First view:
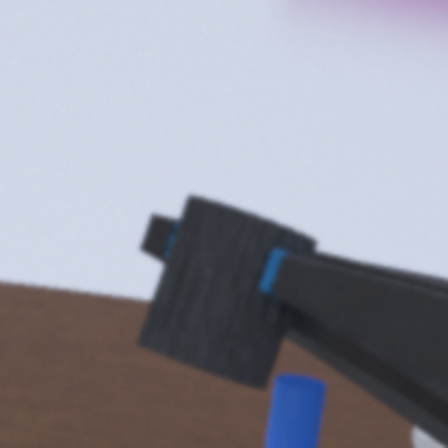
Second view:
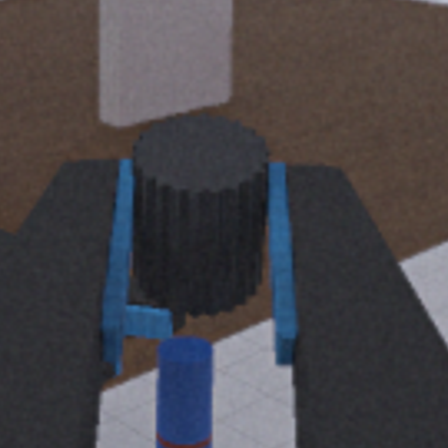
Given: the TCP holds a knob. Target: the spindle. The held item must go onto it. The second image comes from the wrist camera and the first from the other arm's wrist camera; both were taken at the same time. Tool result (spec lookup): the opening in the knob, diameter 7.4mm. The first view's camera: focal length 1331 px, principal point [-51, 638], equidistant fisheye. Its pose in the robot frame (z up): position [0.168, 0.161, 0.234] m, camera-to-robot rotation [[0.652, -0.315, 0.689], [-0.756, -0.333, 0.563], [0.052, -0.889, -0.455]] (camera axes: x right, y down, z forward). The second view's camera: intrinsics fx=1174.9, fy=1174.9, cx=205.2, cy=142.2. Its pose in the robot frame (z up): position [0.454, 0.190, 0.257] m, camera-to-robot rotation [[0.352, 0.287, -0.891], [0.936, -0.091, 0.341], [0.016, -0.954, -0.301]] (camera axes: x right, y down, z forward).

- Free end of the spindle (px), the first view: [300, 381]
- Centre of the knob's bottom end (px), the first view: [201, 366]
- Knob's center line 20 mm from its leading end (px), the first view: [251, 221]
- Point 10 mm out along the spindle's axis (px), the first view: [310, 311]
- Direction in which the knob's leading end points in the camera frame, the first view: [-0.31, 0.90, 0.30]
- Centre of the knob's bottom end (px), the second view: [198, 273]
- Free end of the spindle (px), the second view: [185, 349]
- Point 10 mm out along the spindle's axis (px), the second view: [186, 275]
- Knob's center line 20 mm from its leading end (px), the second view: [200, 155]
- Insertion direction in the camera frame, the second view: [-0.02, 0.95, 0.30]
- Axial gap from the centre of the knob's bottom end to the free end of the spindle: 2.8 mm
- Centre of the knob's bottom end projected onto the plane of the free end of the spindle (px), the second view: [197, 292]
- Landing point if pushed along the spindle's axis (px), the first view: [198, 387]
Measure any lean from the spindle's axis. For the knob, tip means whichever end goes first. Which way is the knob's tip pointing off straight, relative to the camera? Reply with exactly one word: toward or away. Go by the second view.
away
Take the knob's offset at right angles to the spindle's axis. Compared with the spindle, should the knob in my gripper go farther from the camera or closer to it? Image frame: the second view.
It should go closer to the camera.
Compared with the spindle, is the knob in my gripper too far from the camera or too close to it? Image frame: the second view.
It's too far from the camera.
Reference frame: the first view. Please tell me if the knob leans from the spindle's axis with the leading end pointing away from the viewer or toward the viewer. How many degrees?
Toward, 12 degrees
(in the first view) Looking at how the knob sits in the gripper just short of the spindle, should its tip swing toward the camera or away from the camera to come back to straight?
Its tip should swing 12° away from the camera.
